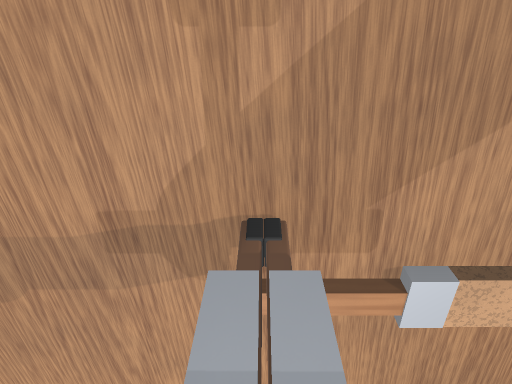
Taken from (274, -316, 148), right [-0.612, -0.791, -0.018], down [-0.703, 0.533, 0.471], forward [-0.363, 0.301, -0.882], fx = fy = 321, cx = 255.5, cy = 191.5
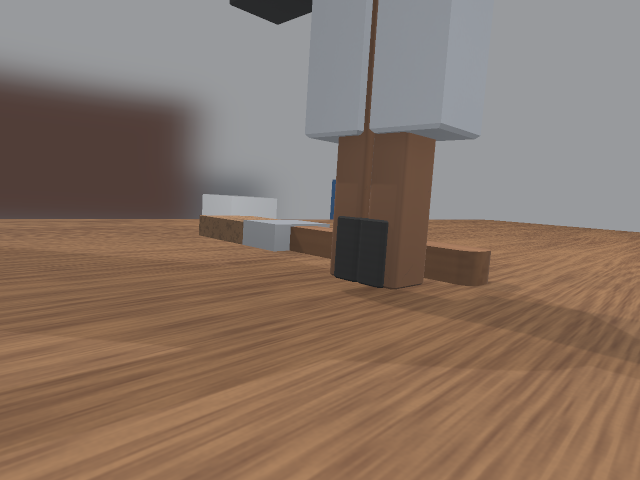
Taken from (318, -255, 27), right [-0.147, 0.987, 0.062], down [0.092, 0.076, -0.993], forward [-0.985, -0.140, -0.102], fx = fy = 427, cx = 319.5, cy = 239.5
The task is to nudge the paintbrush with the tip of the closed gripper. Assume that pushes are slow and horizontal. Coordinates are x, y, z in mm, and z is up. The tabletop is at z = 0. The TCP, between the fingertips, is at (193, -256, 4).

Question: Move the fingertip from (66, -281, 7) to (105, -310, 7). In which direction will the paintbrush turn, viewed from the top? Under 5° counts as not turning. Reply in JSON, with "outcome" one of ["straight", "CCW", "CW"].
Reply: {"outcome": "CCW"}
